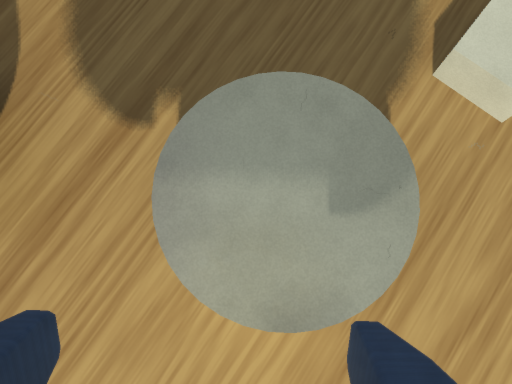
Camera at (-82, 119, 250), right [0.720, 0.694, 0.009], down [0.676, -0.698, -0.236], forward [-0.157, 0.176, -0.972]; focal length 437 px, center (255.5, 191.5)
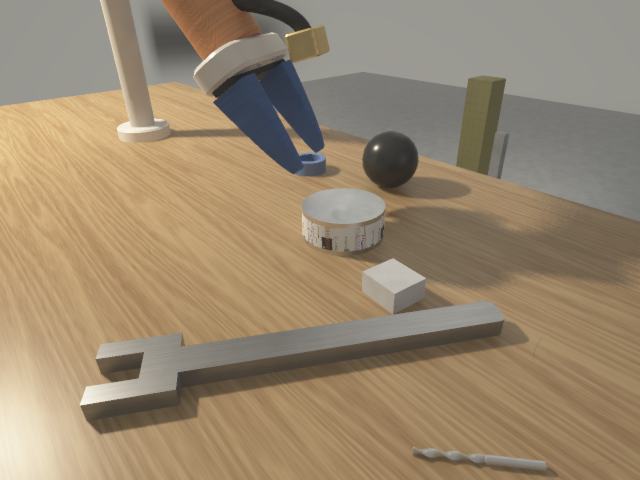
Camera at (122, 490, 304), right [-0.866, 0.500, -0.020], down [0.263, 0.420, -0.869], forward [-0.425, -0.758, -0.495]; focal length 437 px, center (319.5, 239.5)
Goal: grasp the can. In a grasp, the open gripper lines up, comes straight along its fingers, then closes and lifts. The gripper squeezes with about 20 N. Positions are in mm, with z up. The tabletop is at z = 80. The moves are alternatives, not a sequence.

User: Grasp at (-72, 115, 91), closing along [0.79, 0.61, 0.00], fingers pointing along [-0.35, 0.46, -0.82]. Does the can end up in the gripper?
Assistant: No

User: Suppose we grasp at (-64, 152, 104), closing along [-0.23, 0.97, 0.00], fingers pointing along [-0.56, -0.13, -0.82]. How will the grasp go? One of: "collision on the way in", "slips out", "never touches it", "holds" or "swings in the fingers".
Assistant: collision on the way in
